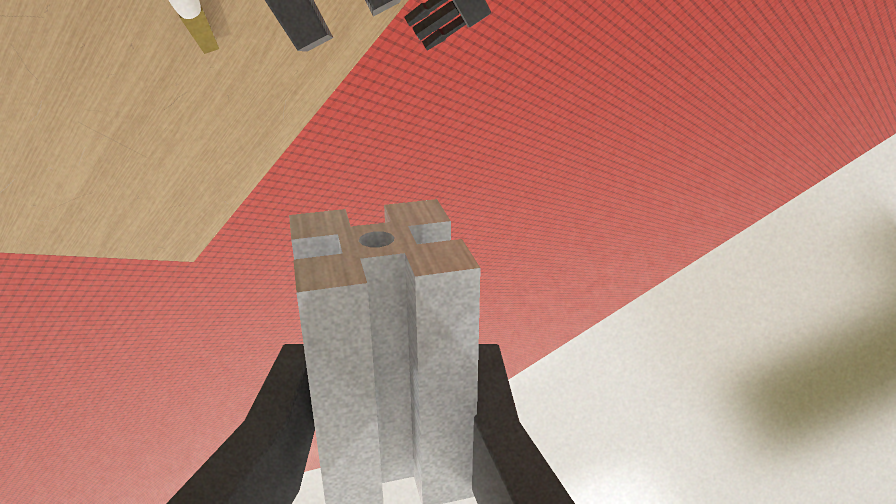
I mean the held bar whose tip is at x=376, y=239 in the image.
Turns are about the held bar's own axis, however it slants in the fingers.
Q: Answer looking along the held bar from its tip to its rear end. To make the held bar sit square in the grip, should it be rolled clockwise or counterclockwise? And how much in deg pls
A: 14 degrees clockwise
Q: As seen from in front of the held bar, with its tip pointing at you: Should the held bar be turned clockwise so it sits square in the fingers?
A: yes
